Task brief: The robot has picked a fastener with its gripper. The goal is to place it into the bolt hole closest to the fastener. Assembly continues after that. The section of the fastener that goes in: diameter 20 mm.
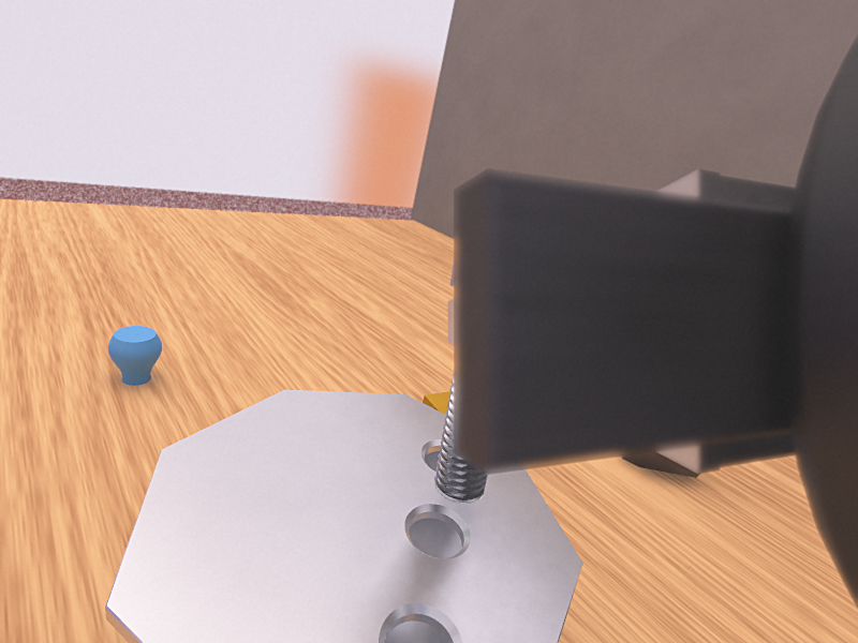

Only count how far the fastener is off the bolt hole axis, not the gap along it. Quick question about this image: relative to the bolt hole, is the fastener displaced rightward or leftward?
It's displaced rightward.

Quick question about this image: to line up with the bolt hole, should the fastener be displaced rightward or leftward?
It should be displaced leftward.

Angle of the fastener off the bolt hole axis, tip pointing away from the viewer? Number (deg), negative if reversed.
-1.8

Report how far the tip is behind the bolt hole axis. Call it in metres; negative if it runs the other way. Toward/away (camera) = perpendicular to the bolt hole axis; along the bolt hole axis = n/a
0.0120

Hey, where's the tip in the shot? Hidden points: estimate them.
(458, 486)

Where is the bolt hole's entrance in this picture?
(437, 529)

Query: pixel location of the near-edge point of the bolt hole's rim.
(430, 551)

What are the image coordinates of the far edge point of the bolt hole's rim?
(444, 510)

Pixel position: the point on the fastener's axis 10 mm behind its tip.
(463, 465)

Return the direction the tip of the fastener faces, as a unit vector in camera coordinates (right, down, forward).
[-0.14, 0.93, 0.34]

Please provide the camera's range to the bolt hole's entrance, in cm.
19.1 cm

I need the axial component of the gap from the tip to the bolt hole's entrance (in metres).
0.0120 m

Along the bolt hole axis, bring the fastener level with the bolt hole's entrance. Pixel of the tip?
(451, 510)

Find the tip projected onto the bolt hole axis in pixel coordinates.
(445, 505)
